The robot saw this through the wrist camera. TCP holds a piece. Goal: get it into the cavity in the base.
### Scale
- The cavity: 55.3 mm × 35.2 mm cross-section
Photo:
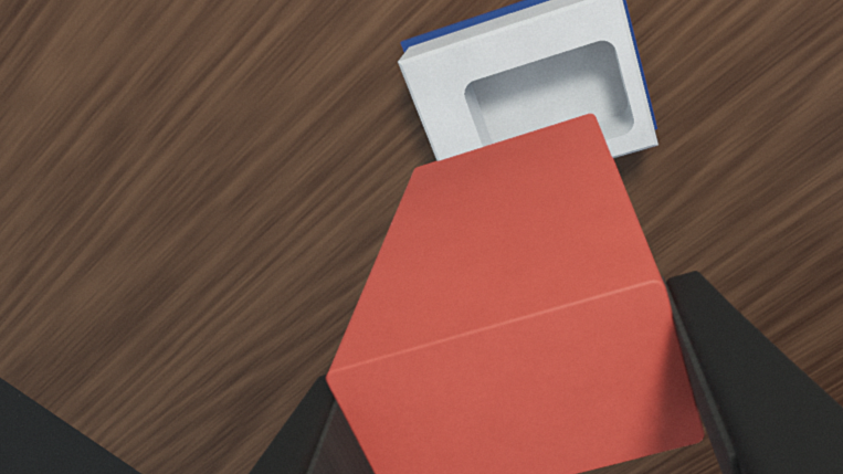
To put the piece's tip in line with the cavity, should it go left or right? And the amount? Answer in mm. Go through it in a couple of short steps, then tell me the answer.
Tip at (518, 190), cavity at (549, 108)
Gap along the axis ≈ 80.2 mm
Pushed straight in, it lands at (525, 101)
Its miss has a component of 24.0 px left
Scale that way ≈ 2.81 px/mm
Offset = 24.0 / 2.81 = 8.5 mm
Answer: 8.5 mm right
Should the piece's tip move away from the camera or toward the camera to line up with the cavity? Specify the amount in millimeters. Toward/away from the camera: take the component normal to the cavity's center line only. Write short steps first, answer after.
Tip at (518, 190), cavity at (549, 108)
Gap along the axis ≈ 80.2 mm
Pushed straight in, it lands at (525, 101)
Its miss has a component of 5.8 px toward the camera
Scale that way ≈ 2.74 px/mm
Offset = 5.8 / 2.74 = 2.1 mm
Answer: 2.1 mm away
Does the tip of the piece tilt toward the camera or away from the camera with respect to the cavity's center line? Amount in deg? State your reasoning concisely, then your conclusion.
Tip at (518, 190)
50 mm back along its center line: (518, 279)
If it were straight, that would be at (510, 292)
The difference has a component of 12.5 px toward the camera
At about 4.46 px/mm, that's 12.5 / 4.46 = 2.8 mm
Its rear end leans asin(2.8 / 50) = 3° that way, so its tip points away from the camera
Answer: 3° away
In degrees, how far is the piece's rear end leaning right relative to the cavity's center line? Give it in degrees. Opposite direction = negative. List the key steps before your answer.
Tip at (518, 190)
50 mm back along its center line: (518, 279)
If it were straight, that would be at (510, 292)
The difference has a component of 8.1 px right
At about 5.19 px/mm, that's 8.1 / 5.19 = 1.6 mm
Its rear end leans asin(1.6 / 50) = 2° that way, so its tip points left
Answer: 2
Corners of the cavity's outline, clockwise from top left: (460, 84), (612, 36), (637, 131), (492, 173)
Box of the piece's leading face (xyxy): [411, 111, 623, 263]
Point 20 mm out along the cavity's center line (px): (550, 125)
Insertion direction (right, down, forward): [0.03, -0.46, 0.89]
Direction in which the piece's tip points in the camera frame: [0.00, -0.41, 0.91]
